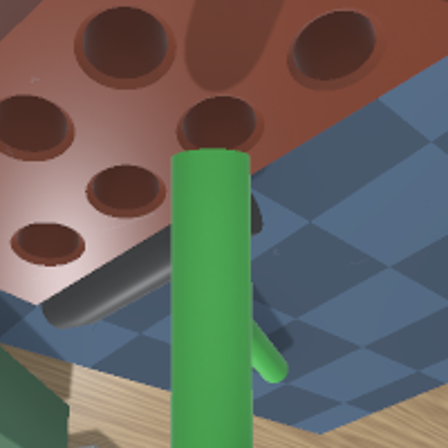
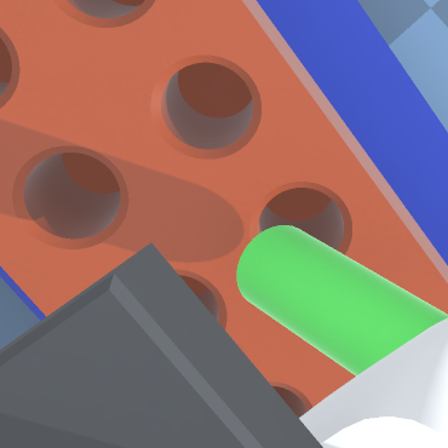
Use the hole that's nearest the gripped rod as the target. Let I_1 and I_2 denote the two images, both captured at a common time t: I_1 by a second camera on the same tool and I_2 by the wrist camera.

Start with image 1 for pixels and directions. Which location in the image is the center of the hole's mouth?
[220, 129]
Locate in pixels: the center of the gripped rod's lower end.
[210, 157]
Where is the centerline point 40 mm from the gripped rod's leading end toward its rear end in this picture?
[211, 391]
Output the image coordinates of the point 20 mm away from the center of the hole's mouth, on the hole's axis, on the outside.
[232, 210]
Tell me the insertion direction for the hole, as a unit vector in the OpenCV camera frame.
[-0.07, -0.78, 0.62]
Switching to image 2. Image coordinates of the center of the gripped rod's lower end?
[275, 266]
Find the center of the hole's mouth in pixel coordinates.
[301, 230]
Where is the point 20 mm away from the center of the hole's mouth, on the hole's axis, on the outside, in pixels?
[305, 265]
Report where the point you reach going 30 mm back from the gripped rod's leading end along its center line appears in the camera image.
[392, 339]
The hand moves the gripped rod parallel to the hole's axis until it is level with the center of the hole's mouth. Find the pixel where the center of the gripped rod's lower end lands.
[275, 246]
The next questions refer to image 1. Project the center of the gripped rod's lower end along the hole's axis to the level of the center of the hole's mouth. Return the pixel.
[204, 114]
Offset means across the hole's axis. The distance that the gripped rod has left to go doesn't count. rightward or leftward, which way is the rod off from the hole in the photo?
leftward
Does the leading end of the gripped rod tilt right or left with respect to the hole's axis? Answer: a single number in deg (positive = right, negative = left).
8
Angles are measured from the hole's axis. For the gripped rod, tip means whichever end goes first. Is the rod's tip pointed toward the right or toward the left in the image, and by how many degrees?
Toward the right, 8°
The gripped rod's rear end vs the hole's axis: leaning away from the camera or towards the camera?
Away
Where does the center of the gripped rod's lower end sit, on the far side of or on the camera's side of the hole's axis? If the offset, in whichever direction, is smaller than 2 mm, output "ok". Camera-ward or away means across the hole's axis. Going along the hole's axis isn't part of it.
Camera's side
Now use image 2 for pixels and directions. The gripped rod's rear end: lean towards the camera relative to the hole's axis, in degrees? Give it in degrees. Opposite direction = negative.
-9
